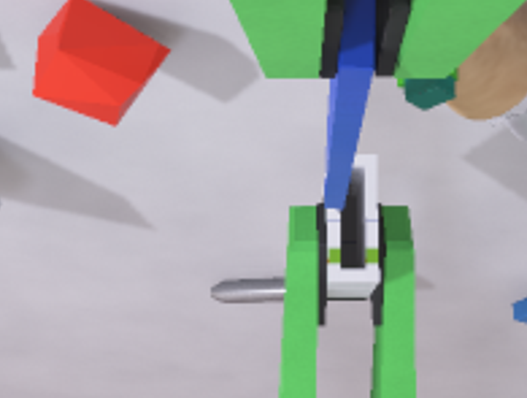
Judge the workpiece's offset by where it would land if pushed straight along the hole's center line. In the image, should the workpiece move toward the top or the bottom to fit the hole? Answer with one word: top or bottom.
bottom
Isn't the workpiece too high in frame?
Yes
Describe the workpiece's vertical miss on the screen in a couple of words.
Too far up
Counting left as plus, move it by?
-4.4 mm
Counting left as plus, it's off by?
4.4 mm
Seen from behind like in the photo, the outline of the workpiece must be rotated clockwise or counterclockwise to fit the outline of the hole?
counterclockwise
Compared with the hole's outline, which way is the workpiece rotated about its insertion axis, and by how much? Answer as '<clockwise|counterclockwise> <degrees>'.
clockwise 3
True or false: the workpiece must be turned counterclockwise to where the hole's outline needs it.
True
